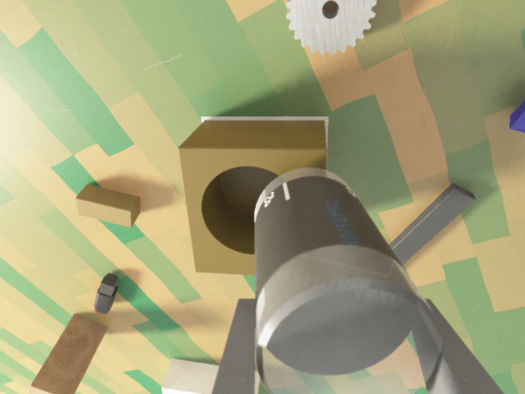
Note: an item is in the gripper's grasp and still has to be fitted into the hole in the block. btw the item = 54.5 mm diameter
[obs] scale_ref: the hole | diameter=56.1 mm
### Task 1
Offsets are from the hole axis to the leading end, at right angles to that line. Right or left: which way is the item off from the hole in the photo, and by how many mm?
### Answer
Right, 29.7 mm
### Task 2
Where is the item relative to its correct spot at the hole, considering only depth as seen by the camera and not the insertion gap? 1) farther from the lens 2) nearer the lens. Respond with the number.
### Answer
2
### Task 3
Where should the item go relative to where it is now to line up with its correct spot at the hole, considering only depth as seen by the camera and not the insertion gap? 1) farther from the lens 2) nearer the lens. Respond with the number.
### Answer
1
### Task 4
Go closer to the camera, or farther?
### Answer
Farther.
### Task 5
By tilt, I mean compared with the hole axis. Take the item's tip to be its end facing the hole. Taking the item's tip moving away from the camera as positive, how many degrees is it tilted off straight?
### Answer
6°
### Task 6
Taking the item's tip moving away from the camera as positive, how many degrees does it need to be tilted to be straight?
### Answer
-6°
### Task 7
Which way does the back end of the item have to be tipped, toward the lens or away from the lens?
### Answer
Away from the lens
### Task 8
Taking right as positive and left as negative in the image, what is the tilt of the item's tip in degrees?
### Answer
-8°
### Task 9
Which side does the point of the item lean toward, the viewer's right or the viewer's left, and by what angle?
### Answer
The viewer's left, 8°
